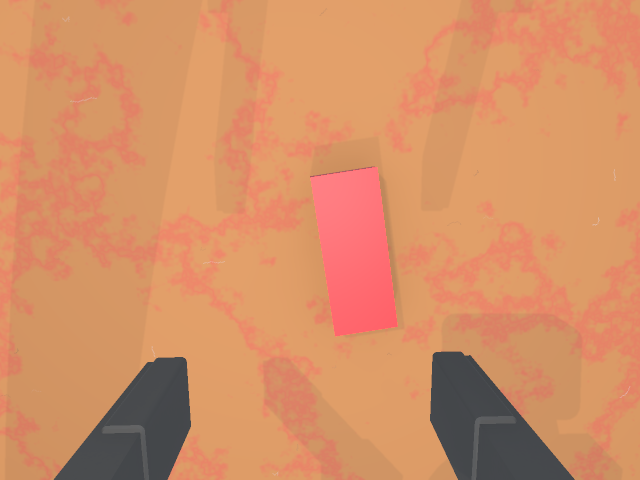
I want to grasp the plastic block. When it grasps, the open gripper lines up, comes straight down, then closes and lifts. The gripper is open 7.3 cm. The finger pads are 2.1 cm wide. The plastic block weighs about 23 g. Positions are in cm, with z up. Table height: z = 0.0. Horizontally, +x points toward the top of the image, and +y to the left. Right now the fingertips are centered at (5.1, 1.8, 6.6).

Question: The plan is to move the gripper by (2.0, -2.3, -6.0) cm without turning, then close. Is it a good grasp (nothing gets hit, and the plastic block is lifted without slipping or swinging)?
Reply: Yes.
